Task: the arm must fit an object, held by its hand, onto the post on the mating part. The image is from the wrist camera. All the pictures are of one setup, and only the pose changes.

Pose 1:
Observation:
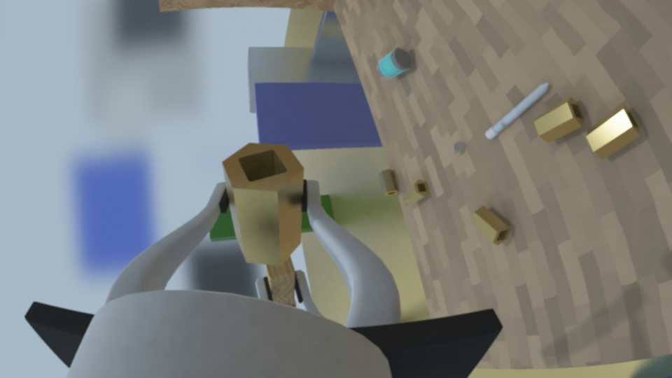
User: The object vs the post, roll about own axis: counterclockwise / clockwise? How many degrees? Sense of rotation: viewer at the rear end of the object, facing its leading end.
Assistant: Counterclockwise, 10°
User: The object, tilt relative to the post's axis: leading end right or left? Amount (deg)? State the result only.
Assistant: Right, 1°
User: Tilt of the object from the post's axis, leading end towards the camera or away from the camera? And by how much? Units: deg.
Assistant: 0°
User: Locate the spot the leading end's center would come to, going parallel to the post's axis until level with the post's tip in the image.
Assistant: (270,269)
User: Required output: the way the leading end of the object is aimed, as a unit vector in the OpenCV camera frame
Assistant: [-0.10, 0.73, 0.68]

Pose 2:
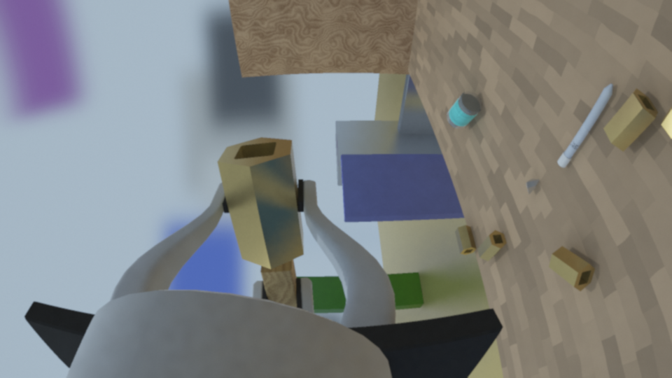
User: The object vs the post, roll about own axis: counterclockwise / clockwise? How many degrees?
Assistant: 0°
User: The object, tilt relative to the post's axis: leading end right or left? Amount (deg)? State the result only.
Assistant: 0°
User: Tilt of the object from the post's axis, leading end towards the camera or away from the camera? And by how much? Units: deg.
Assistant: 0°
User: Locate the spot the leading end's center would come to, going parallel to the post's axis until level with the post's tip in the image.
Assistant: (276,261)
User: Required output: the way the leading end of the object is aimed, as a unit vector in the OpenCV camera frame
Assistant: [0.06, 0.88, 0.47]

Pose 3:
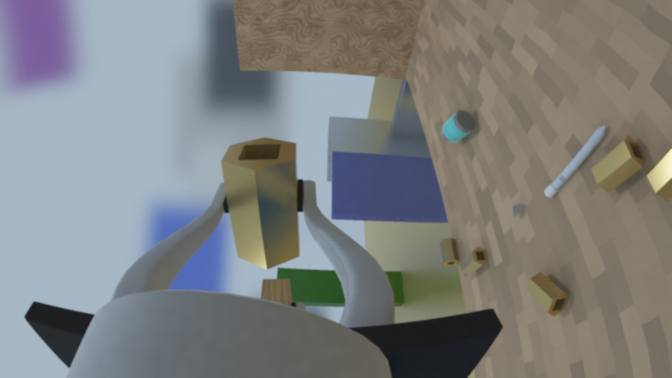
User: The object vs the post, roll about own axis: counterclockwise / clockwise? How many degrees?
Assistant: 0°
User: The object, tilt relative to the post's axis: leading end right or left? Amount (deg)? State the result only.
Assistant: 0°
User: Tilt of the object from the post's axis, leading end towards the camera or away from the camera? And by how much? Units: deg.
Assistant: 0°
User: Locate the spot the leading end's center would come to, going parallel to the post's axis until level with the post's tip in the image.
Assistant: (275,288)
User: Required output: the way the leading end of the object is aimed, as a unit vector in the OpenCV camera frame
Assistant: [-0.03, 0.87, 0.50]

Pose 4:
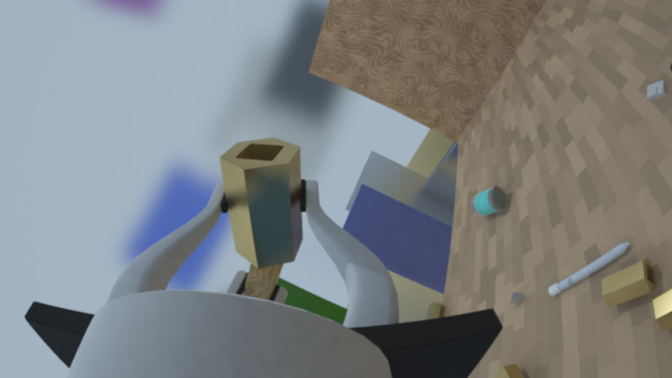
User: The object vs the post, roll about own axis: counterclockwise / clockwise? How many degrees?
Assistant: 0°
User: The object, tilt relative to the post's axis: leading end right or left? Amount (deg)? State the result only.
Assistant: Right, 18°
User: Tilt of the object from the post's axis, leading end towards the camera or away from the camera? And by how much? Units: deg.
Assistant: Away, 3°
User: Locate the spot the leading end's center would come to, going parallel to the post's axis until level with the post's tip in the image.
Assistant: (262,270)
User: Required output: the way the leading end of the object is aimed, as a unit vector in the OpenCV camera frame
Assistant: [-0.03, 0.87, 0.50]

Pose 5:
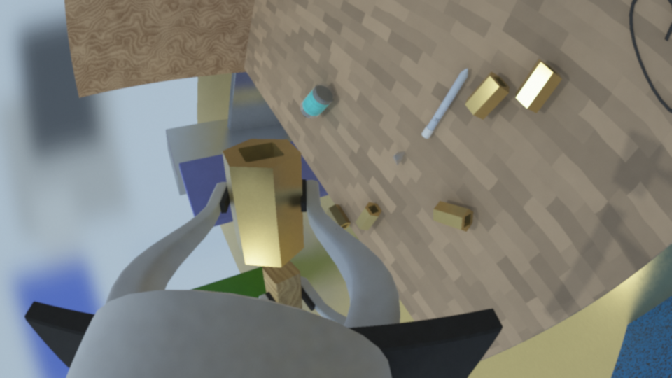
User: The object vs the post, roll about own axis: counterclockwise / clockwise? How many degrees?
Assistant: Clockwise, 11°
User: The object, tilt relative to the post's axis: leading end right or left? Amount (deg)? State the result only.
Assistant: 0°
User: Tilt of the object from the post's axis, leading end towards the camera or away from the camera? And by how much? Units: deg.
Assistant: 0°
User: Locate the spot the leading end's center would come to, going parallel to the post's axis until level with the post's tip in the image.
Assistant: (273,273)
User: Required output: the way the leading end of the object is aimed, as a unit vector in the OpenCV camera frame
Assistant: [-0.03, 0.87, 0.50]

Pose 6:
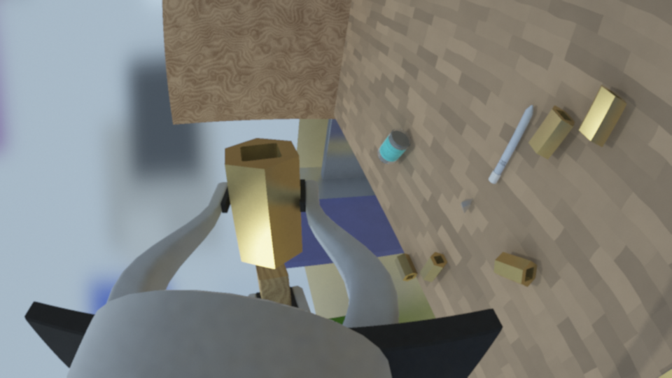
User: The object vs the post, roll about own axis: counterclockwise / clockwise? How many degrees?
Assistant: Clockwise, 2°
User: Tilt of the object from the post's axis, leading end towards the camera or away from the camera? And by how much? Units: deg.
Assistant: Away, 10°
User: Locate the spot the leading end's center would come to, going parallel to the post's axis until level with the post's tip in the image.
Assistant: (273,274)
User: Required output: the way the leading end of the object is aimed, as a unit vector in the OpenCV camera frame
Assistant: [-0.03, 0.87, 0.50]

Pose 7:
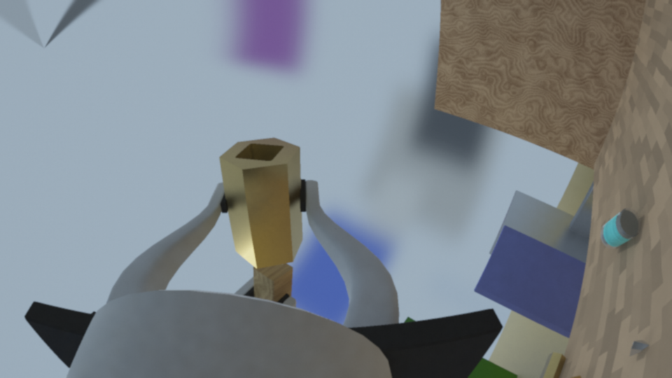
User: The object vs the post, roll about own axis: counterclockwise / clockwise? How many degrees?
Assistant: Counterclockwise, 25°
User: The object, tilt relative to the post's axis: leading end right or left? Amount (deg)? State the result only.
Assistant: Right, 6°
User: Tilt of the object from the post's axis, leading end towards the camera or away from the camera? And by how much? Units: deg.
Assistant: Away, 5°
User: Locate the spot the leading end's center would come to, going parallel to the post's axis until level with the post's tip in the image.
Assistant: (269,270)
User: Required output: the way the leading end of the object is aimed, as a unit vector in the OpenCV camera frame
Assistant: [-0.03, 0.87, 0.50]

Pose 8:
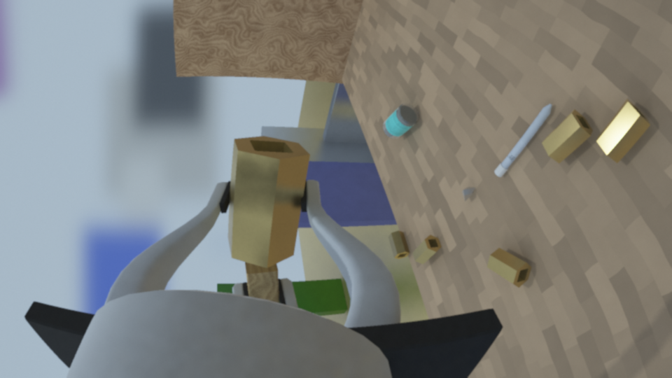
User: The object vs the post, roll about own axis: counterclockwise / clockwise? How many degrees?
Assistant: Counterclockwise, 4°
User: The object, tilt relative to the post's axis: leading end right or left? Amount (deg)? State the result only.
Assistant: Left, 7°
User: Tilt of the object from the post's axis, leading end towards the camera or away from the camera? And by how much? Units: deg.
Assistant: Towards, 4°
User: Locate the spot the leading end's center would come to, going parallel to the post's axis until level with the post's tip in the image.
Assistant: (260,262)
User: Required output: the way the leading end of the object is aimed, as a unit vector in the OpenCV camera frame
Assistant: [-0.19, 0.91, 0.36]
